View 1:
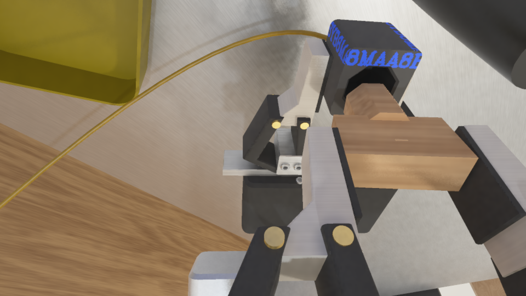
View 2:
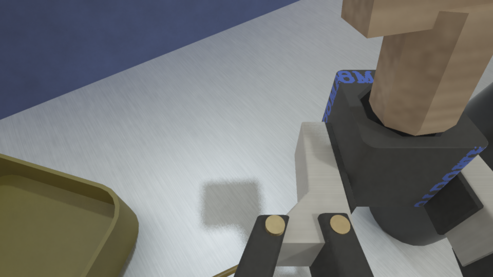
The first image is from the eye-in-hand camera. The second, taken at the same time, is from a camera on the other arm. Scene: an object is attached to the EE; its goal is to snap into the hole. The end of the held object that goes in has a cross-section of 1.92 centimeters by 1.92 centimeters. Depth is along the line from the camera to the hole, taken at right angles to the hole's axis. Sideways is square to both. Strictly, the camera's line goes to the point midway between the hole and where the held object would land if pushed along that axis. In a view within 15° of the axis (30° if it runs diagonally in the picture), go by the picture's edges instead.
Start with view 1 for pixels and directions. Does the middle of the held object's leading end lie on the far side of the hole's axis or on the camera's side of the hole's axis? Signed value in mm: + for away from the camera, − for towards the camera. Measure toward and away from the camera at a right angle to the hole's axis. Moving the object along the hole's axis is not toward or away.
3.0
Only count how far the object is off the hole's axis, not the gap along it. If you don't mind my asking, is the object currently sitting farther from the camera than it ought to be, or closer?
farther
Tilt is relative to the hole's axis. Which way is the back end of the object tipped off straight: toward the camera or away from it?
The back end is tipped toward the camera.
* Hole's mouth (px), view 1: (370,90)
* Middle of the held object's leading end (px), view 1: (365,101)
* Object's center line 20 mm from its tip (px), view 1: (378,125)
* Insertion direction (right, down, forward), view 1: [-0.05, -0.70, 0.72]
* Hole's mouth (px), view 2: (402,106)
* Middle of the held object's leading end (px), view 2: (410,113)
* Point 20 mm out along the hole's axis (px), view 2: (444,37)
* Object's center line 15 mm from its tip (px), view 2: (430,59)
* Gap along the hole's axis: 1.6 mm
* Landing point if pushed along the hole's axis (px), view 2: (407,118)
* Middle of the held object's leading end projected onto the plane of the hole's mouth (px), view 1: (364,99)
